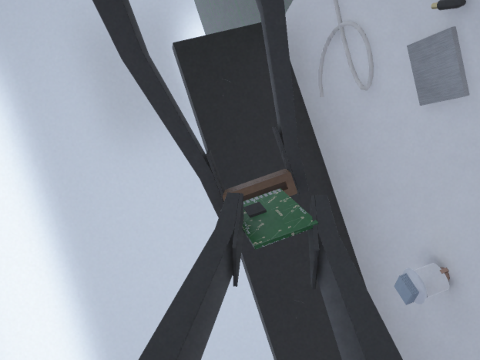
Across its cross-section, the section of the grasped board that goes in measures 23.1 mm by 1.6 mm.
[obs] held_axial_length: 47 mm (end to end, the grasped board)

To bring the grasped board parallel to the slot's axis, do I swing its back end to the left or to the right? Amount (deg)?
12° left
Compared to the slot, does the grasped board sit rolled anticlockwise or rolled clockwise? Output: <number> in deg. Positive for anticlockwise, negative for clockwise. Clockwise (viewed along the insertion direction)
-2
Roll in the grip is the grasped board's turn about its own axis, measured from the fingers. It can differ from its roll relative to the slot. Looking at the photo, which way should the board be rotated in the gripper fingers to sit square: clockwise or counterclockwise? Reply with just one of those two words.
clockwise
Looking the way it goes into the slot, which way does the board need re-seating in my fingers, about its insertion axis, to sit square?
Clockwise
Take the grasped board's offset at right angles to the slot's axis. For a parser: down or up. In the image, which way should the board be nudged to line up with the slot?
up
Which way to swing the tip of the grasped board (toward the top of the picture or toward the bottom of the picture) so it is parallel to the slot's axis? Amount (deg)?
8° down
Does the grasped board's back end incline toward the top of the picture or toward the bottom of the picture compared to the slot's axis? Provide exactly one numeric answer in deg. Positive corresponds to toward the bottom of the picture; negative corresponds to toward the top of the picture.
8
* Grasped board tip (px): (255, 198)
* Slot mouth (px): (259, 194)
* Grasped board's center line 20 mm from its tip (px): (266, 212)
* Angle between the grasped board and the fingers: 24°
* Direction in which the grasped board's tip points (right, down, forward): [-0.21, -0.29, 0.93]
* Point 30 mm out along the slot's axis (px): (262, 203)
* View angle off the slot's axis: 7°
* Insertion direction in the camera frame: [-0.01, -0.15, 0.99]
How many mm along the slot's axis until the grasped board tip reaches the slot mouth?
Can't tell exactly from nearly end-on: roughly 2 to 25 mm. A look from the side would help.
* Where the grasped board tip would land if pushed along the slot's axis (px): (254, 196)
